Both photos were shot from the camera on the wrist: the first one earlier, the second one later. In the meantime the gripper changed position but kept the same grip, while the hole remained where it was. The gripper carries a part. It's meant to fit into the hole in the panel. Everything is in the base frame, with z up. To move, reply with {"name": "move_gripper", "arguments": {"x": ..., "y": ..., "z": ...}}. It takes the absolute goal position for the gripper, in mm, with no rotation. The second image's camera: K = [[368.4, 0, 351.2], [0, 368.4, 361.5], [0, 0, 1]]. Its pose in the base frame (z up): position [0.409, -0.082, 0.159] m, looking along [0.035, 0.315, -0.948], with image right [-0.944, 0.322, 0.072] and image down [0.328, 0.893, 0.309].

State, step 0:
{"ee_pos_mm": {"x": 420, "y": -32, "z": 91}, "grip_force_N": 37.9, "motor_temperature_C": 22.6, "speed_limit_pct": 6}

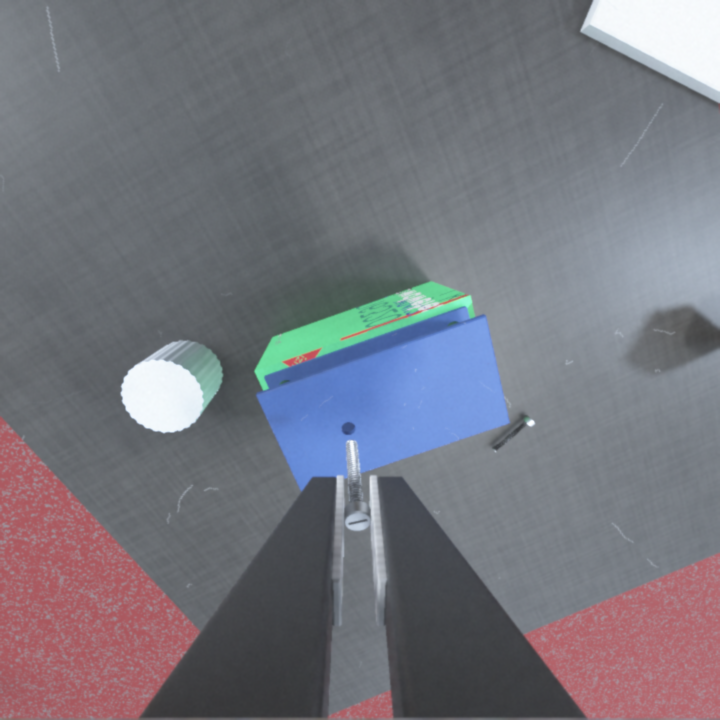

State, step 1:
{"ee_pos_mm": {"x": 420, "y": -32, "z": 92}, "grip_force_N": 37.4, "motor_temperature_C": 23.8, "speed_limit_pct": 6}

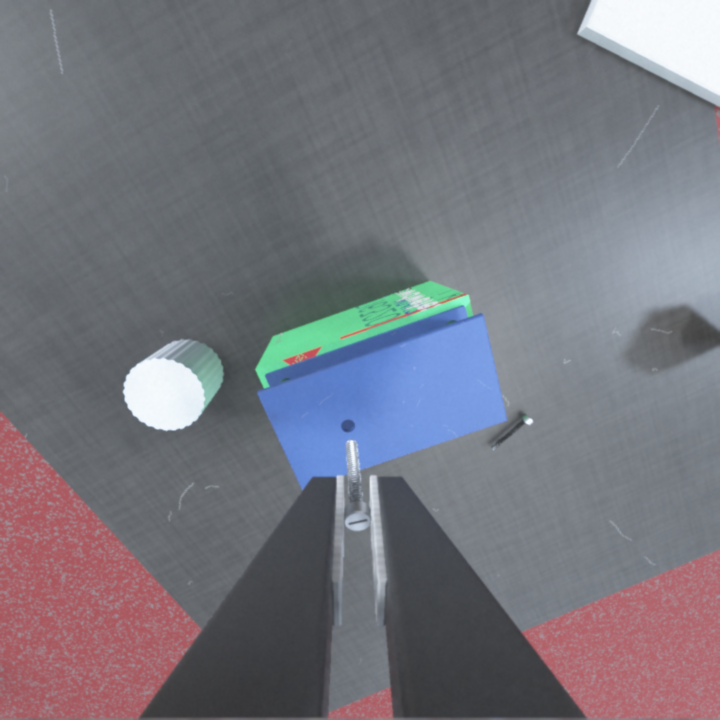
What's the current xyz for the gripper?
{"x": 420, "y": -32, "z": 92}
